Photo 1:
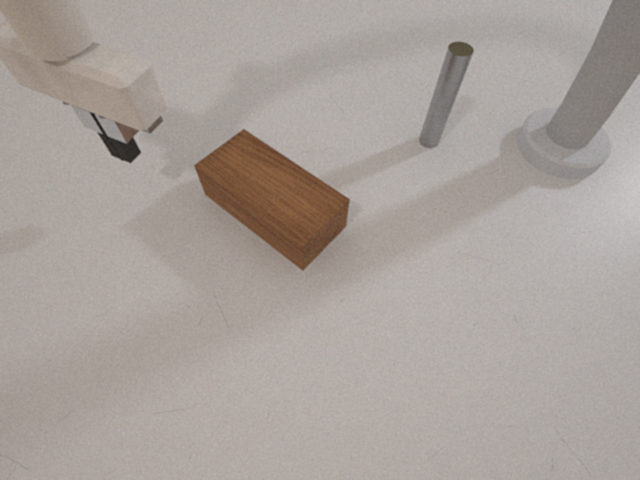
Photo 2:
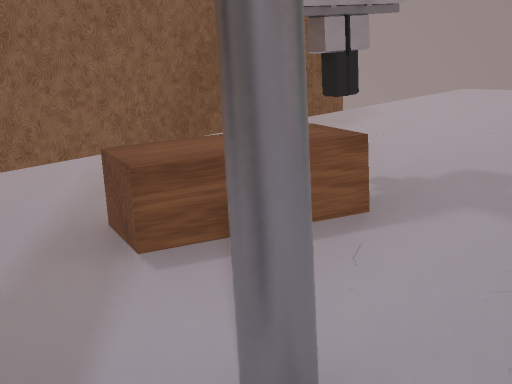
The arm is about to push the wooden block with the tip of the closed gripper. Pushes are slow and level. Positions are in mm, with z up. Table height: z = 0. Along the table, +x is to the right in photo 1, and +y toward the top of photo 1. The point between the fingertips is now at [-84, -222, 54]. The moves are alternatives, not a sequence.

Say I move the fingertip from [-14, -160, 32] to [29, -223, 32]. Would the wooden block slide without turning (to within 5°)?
Yes.

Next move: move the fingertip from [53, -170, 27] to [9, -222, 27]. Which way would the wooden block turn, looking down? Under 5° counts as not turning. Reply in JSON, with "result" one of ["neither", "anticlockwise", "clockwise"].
{"result": "anticlockwise"}

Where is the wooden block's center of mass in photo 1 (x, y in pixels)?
[272, 196]
